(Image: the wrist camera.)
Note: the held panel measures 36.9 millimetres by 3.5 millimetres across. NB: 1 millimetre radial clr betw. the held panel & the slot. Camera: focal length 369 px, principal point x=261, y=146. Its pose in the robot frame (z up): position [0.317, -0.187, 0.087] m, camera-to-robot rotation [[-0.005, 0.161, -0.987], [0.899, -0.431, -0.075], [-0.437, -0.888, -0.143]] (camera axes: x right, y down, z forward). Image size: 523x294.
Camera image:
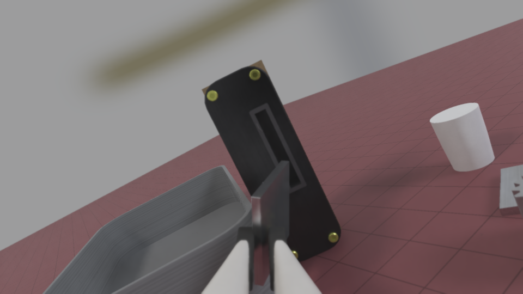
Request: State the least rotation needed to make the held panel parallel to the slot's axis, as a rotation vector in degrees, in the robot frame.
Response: [0, 0, 21]
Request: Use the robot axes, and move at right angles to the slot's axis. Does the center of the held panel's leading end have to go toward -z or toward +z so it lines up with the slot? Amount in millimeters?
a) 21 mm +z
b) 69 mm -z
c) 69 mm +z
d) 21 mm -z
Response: a
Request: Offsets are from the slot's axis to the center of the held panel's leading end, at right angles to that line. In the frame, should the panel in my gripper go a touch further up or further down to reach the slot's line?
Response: up
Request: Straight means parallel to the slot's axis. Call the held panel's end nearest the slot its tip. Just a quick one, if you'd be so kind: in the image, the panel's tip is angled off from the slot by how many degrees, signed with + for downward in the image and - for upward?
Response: -9°
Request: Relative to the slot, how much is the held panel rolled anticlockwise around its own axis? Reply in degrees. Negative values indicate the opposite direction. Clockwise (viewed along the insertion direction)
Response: -26
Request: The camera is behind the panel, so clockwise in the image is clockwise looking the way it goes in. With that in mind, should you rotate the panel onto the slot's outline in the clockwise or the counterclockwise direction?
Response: Rotate it in the counterclockwise direction.
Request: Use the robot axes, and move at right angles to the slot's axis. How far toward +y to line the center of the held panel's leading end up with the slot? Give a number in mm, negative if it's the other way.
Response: 7
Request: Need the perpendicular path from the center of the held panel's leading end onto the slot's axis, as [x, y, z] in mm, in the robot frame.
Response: [0.0, 6.7, 21.3]
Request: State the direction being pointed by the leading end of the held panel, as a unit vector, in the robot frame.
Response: [-0.94, 0.35, -0.01]
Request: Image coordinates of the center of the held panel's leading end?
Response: x=285, y=198
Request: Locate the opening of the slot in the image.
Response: x=278, y=149
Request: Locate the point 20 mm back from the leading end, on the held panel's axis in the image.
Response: x=272, y=218
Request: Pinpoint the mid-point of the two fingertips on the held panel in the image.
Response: x=261, y=236
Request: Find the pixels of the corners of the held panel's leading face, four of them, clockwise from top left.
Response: x=281, y=160, x=289, y=160, x=289, y=234, x=282, y=233
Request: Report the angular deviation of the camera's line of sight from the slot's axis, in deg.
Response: 10
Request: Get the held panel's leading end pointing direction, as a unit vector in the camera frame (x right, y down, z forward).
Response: [0.33, -0.30, 0.90]
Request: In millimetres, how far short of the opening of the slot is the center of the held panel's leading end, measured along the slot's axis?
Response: Can't tell exactly from nearly end-on: about 1 to 19 mm. A side view would settle it.
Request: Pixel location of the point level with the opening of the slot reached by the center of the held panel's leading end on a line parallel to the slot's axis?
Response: x=285, y=195
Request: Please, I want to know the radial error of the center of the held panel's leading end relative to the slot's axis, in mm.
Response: 22
